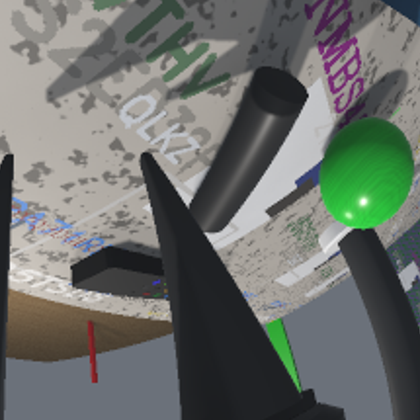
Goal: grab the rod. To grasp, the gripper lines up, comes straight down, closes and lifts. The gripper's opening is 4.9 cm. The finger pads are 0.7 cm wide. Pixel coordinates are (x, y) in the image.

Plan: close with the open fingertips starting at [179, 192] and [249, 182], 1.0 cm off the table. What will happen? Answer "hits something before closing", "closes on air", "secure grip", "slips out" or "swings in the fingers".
secure grip
